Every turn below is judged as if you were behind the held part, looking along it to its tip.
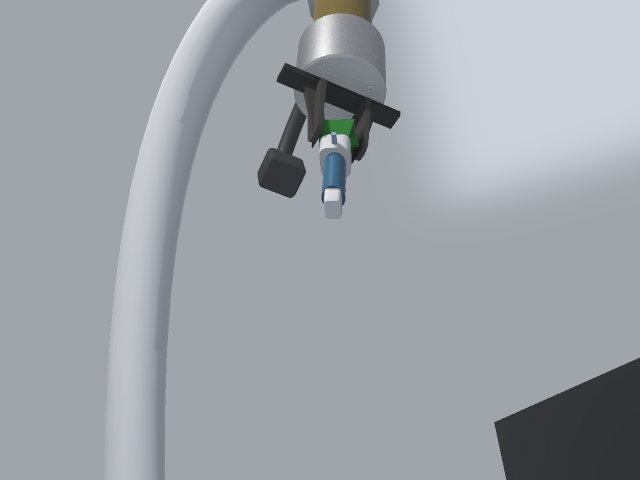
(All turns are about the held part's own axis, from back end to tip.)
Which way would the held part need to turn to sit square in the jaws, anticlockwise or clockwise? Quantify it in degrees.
30° anticlockwise

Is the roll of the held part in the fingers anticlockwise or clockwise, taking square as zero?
clockwise
